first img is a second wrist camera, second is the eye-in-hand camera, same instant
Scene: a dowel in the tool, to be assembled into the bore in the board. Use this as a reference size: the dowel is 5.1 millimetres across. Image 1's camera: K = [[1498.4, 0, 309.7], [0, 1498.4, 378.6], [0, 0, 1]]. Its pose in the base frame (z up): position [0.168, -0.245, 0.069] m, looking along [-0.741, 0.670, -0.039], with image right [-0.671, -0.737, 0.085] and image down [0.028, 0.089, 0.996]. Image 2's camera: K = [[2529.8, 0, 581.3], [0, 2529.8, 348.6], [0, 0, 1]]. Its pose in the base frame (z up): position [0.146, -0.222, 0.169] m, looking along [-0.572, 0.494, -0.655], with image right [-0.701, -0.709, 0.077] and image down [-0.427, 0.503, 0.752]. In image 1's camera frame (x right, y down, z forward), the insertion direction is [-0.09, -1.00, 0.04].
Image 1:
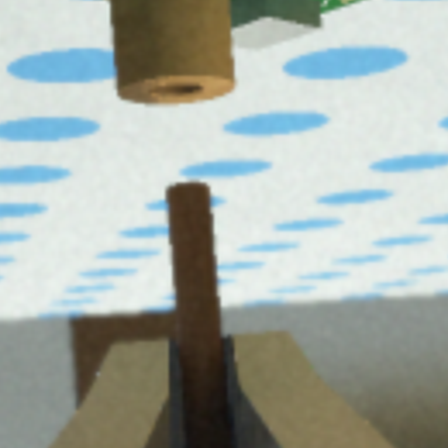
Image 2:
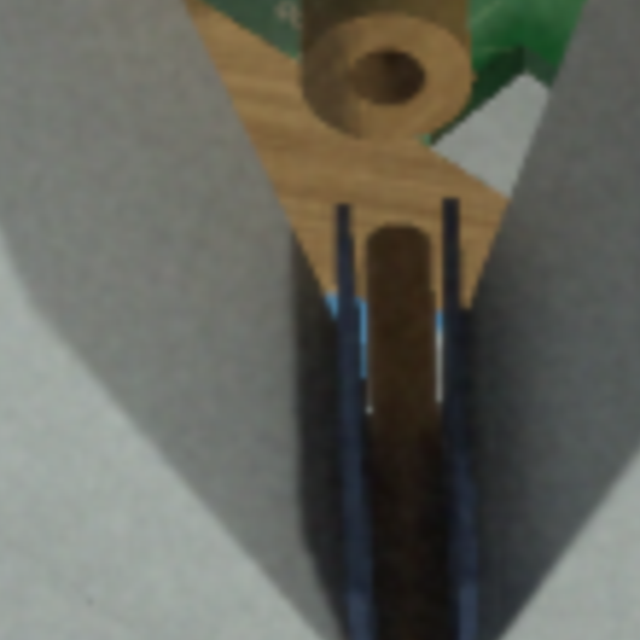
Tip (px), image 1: [187, 185]
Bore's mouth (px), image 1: [176, 90]
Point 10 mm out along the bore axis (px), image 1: [184, 184]
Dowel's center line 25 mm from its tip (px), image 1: [206, 408]
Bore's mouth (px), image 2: [386, 79]
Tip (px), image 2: [397, 243]
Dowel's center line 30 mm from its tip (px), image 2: [411, 573]
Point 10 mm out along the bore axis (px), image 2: [390, 176]
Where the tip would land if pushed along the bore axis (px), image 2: [394, 160]
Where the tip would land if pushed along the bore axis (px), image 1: [181, 108]
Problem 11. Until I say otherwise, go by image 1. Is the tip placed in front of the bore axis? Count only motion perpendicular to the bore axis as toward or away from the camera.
No
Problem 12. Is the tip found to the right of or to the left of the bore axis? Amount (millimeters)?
Right, 0.3 mm
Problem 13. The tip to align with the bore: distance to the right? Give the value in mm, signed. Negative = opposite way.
-0.3
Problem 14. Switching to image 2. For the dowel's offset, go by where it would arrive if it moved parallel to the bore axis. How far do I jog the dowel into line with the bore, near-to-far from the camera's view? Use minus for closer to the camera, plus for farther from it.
-8.3 mm
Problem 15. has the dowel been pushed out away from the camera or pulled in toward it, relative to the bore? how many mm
pushed out away from the camera, 8.3 mm
